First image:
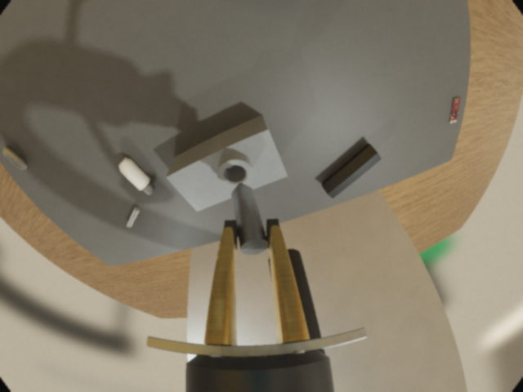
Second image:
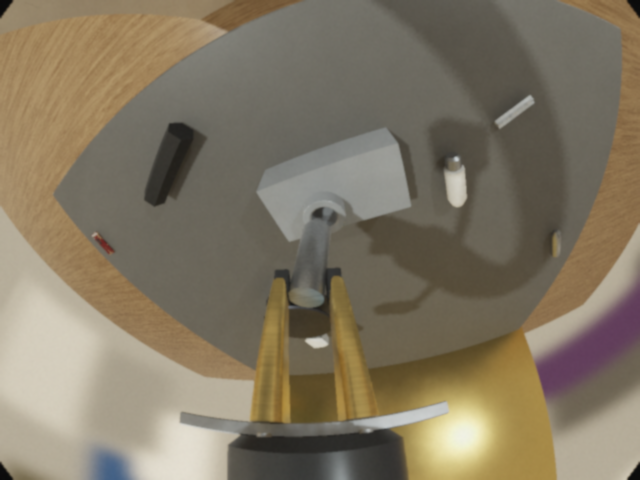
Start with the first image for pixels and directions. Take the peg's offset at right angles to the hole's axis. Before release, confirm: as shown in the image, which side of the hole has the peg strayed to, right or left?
Right

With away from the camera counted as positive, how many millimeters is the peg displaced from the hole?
5.2 mm

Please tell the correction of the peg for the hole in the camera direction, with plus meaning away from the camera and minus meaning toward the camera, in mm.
-5.2 mm

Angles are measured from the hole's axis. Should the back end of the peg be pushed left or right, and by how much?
Left, 5°

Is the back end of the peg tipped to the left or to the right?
right
